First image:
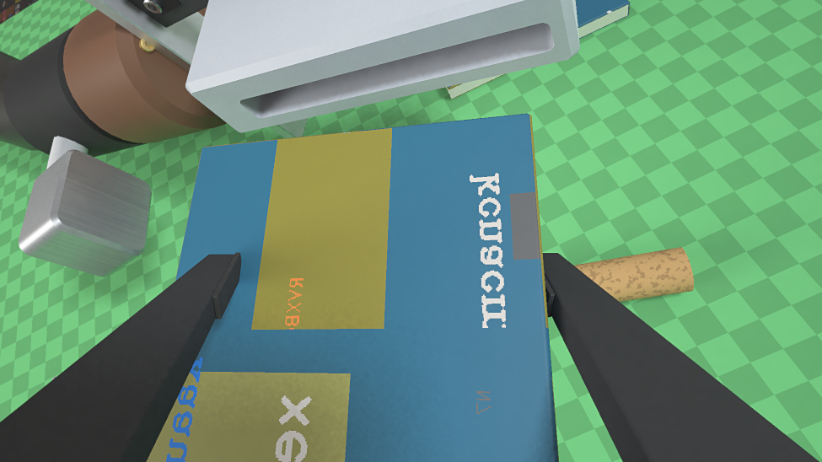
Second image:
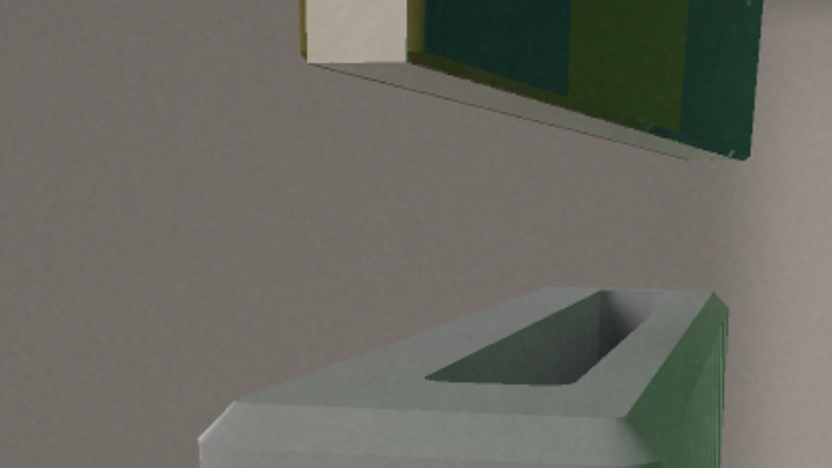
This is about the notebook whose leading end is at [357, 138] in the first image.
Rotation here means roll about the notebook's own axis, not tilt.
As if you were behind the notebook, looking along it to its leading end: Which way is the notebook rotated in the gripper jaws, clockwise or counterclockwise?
counterclockwise
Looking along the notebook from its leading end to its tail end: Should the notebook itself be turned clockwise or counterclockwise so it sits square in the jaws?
counterclockwise
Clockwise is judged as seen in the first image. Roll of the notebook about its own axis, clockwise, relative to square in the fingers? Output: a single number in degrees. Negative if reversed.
-15
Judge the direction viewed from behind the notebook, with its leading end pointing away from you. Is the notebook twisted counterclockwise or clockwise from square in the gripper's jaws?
counterclockwise
